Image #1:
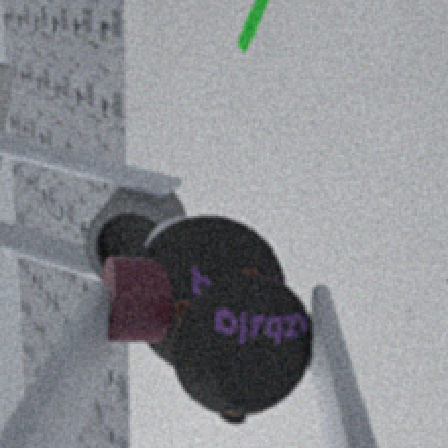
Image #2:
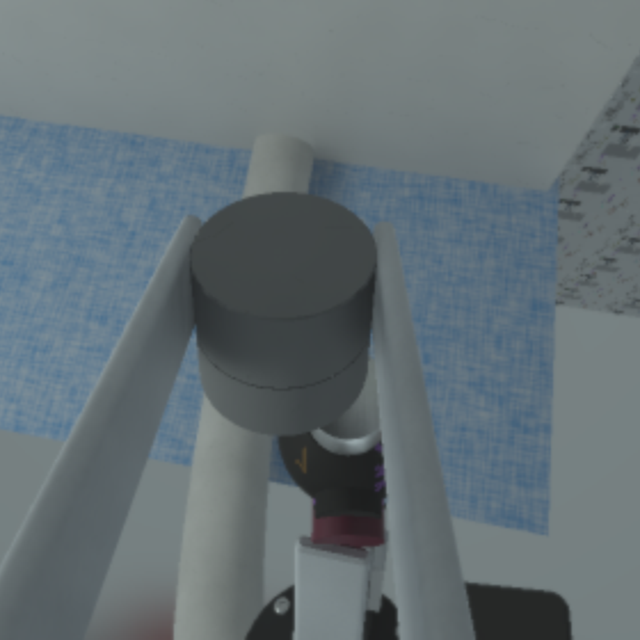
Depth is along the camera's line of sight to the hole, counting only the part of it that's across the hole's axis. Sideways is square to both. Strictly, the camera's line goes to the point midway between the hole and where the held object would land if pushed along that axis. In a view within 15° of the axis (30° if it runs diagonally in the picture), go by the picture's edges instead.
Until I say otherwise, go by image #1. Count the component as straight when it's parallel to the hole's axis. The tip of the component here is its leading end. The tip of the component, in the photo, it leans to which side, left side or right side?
left
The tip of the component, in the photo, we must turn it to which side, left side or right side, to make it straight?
right
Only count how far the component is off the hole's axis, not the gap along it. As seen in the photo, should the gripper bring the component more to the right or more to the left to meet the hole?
It should bring it more to the left.
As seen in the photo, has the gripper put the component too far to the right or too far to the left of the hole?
It has put it too far to the right.
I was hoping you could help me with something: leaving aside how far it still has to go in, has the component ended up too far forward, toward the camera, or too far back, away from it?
forward
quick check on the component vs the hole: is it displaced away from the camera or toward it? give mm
toward the camera, 14.4 mm
